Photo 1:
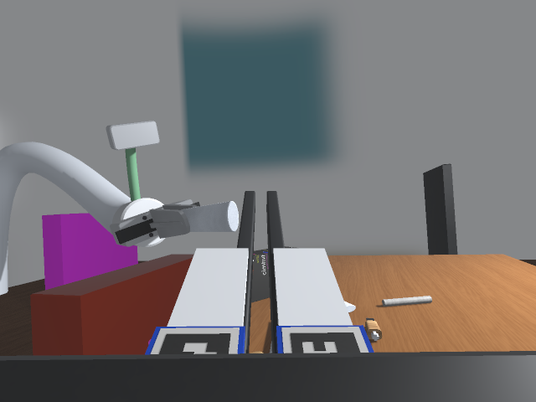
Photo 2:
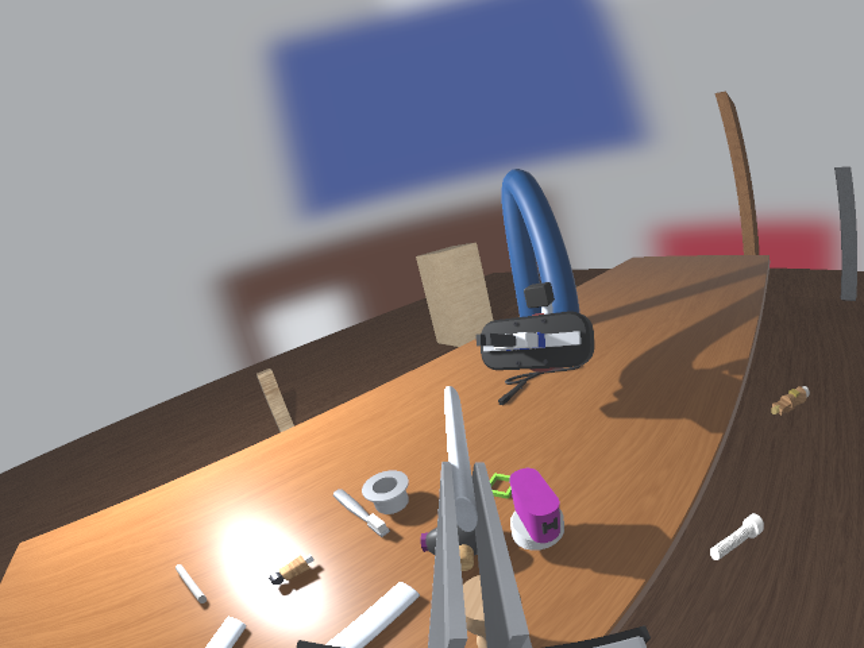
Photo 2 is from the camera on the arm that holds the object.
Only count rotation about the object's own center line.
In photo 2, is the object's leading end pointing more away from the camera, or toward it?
Away
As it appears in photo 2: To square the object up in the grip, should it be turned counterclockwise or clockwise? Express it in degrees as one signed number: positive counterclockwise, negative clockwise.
-17
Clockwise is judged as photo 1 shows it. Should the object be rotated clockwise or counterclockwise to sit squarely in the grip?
Counterclockwise
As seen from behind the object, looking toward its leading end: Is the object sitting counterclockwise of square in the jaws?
Yes
